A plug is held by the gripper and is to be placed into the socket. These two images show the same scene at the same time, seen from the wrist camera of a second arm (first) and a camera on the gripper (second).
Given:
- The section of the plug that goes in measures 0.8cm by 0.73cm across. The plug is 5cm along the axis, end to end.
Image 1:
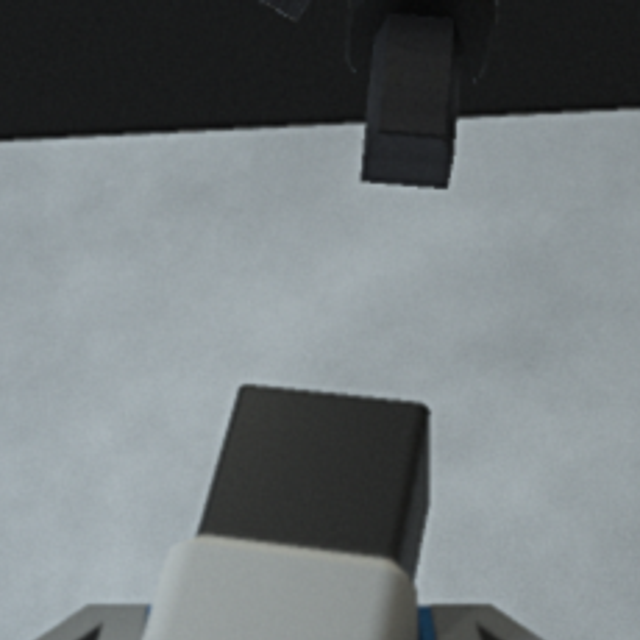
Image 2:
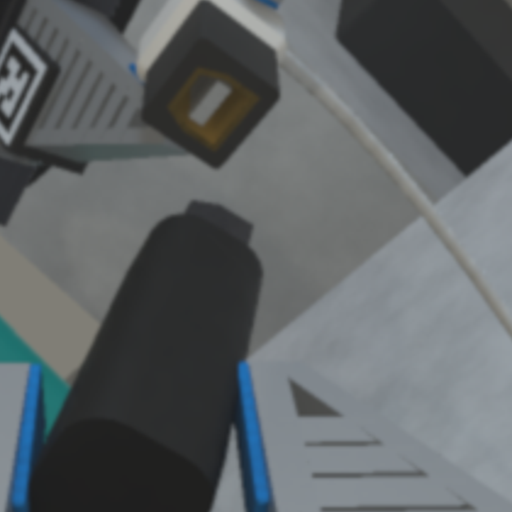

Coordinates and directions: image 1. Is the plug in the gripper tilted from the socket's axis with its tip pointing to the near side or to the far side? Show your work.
Tip at (407, 162)
10 mm back along its center line: (416, 64)
If it were straight, that would be at (426, 83)
The difference has a component of 18.7 px to the near side
At about 9.68 px/mm, that's 18.7 / 9.68 = 1.9 mm
Its tail end leans asin(1.9 / 10) = 11° that way, so its tip points to the far side
Answer: Far side
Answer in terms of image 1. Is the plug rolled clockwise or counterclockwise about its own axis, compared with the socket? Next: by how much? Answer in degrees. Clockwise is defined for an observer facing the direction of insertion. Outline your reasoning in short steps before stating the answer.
Across its tip, its midline runs from (362, 158) to (452, 165)
Matched to the socket, that would run from (362, 162) to (453, 162)
So it's rolled about 8° counterclockwise
Answer: Counterclockwise, 8°
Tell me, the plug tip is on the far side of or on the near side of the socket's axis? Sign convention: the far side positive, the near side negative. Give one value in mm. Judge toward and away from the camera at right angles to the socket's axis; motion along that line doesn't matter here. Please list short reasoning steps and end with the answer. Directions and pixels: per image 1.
Image 1: tip at (407, 162), socket at (338, 449)
Image 2: tip at (207, 235), socket at (209, 106)
Let g be the gap along the axis, d the offset away from image 1's camera, and s the offset to the right in image 1
s ≈ 0.0 mm
In image 1 it looks 25.5 mm out along the axis: 0.82 g - 0.57 d = 25.5
In image 2 it looks 0.0 mm across the axis (right is positive): 0.91 d - 0.42 s = 0.0
Solving: g = 31.1 mm, d = 0.0 mm
Answer: 0.0
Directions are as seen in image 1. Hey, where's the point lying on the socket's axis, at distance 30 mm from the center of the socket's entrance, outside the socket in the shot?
(405, 170)
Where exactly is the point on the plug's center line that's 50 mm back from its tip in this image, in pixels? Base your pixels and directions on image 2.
(116, 500)
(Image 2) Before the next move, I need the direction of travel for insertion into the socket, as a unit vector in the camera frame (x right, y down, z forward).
[0.05, -0.68, 0.73]
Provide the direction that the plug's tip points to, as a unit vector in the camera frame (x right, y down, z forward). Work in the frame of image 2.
[0.17, -0.52, 0.84]
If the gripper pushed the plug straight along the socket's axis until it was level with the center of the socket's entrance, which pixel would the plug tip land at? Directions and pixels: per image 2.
(209, 106)
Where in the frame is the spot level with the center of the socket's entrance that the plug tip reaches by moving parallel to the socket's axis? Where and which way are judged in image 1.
(338, 449)
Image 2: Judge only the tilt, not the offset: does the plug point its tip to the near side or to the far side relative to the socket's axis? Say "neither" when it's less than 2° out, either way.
Far side
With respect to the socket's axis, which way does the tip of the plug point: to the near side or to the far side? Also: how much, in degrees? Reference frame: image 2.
Far side, 11°
